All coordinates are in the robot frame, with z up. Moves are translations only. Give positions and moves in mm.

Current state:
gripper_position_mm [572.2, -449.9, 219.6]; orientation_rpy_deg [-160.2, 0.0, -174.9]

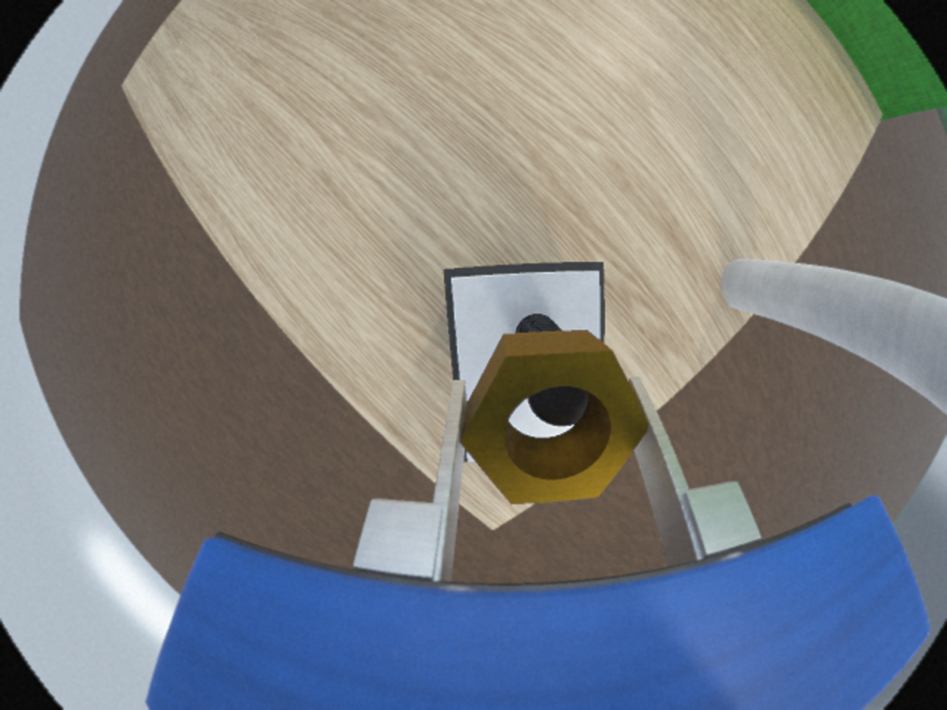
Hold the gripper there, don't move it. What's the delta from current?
[0.0, 0.0, 0.0]
